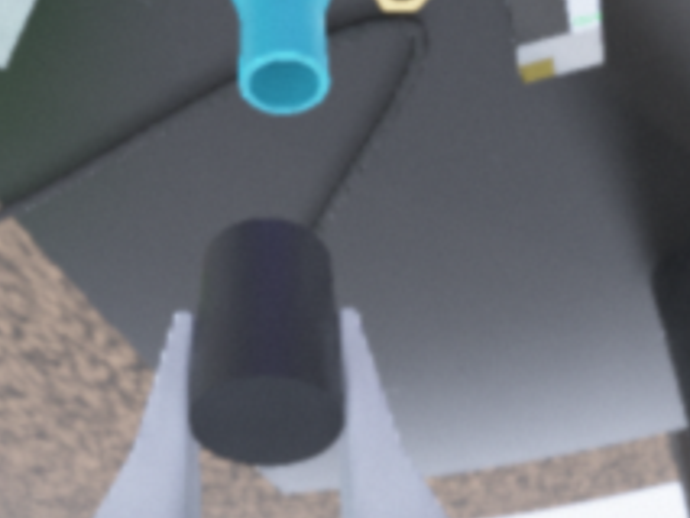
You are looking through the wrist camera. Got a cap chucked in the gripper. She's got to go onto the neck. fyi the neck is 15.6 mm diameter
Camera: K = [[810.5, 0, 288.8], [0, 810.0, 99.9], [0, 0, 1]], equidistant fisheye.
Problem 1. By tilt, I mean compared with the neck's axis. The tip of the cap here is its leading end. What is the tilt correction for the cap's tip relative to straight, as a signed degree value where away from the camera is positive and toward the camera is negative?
-17°
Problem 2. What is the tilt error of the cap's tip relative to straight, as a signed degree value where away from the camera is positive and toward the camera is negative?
+17°
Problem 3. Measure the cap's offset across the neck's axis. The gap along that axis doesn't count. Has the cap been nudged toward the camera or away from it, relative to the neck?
Away from it
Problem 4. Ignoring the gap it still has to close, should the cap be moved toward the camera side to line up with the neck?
Yes
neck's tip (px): (284, 84)
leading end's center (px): (267, 266)
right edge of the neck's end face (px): (328, 84)
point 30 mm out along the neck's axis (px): (288, 227)
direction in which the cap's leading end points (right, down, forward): [-0.01, -0.51, 0.86]
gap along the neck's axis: 32 mm
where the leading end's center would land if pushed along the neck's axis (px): (265, 114)
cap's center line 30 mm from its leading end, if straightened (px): (270, 446)
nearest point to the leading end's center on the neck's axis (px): (289, 239)
